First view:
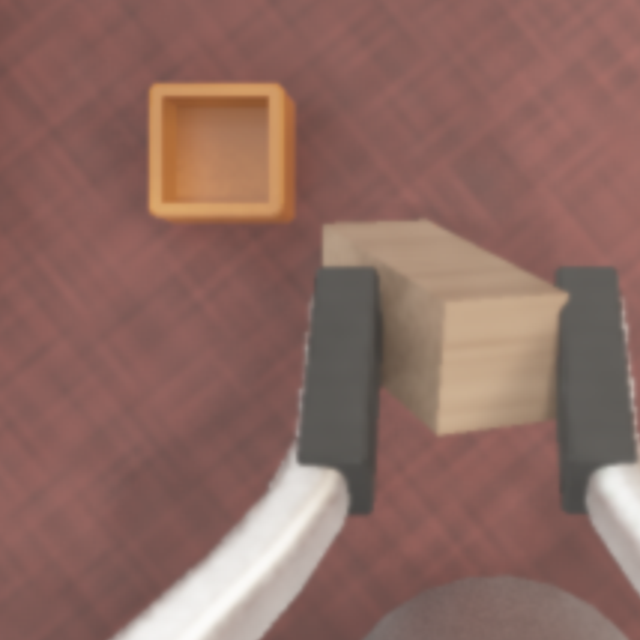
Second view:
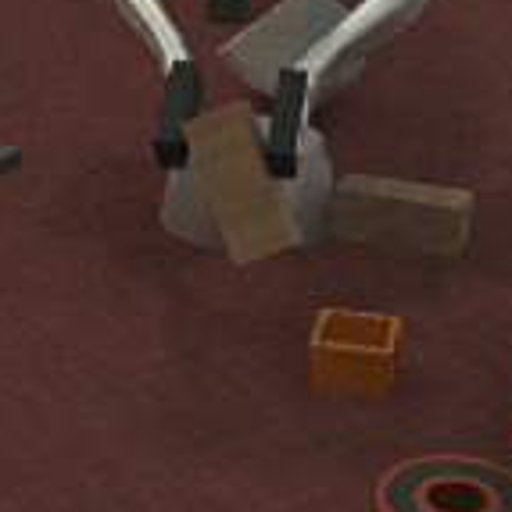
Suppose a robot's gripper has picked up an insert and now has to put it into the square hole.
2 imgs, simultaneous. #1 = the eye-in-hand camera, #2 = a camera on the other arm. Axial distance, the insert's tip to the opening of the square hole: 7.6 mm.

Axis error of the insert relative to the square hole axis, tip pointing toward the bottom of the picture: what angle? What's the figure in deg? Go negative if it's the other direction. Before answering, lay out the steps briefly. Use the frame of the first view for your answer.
Tip at [373, 275]
30 mm back along its center line: [491, 355]
If it were straight, that would be at [347, 261]
The difference has a component of 93.4 px toward the bottom of the picture
At about 10.58 px/mm, that's 93.4 / 10.58 = 8.8 mm
Its back end leans asin(8.8 / 30) = 17° that way, so its tip points toward the top of the picture
So: -17
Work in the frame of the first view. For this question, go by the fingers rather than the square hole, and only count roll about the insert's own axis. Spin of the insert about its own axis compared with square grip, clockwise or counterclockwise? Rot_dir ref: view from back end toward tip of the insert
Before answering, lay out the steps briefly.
Across its tip, its midline runs from [371, 327] to [376, 222]
Square in the fingers, that would run from [375, 327] to [372, 222]
So it's rolled about 5° clockwise
So: Clockwise
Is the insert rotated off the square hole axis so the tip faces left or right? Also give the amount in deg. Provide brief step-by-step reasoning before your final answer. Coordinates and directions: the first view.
Tip at [373, 275]
30 mm back along its center line: [491, 355]
If it were straight, that would be at [347, 261]
The difference has a component of 142.5 px right
At about 10.59 px/mm, that's 142.5 / 10.59 = 13.5 mm
Its back end leans asin(13.5 / 30) = 27° that way, so its tip points left
So: Left, 27°
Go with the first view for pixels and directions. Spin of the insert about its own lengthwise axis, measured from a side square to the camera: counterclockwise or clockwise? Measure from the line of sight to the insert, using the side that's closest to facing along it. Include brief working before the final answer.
Across its tip, its midline runs from [371, 327] to [376, 222]
Square to the camera, that would run from [342, 320] to [404, 230]
So it's rolled about 35° counterclockwise
So: Counterclockwise
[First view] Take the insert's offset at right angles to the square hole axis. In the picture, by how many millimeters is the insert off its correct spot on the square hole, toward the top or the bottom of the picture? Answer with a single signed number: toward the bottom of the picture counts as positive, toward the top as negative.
+16.1 mm
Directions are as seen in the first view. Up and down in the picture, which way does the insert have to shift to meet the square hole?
Up
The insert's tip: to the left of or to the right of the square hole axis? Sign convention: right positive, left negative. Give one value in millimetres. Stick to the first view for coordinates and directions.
20.4
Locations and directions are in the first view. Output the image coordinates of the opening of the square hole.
[215, 149]
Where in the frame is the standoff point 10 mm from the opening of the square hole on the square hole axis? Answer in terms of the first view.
[196, 136]
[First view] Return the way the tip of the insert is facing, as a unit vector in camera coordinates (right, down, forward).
[-0.46, -0.27, 0.85]
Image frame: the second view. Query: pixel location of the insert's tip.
[270, 254]
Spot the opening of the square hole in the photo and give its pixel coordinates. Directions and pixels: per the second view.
[356, 329]
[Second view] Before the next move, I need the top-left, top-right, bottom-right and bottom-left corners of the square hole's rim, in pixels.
[327, 312], [391, 319], [386, 348], [319, 340]
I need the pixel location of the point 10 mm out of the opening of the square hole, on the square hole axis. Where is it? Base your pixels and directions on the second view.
[359, 285]
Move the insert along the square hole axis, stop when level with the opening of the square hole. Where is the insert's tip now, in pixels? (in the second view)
[269, 286]
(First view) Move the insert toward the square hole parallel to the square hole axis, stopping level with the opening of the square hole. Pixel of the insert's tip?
[378, 278]
